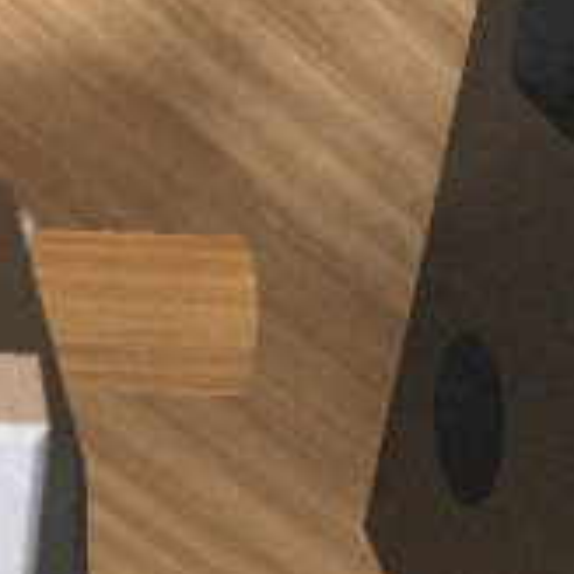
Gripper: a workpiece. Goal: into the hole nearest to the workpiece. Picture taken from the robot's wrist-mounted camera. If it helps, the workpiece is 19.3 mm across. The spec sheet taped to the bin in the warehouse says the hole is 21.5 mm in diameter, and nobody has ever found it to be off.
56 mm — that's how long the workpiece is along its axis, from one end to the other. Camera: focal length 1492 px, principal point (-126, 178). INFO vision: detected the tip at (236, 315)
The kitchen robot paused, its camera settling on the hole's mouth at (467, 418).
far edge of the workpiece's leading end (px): (218, 317)
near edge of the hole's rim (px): (504, 422)
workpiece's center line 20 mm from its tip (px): (72, 309)
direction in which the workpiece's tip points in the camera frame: [1.00, 0.04, 0.00]
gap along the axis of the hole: 29 mm
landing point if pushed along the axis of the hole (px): (475, 325)
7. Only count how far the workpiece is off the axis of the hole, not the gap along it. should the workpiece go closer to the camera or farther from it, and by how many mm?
farther from the camera, 3 mm
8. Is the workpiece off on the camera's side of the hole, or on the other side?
the camera's side
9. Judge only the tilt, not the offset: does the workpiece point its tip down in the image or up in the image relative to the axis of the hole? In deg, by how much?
0°
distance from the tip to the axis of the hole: 12 mm
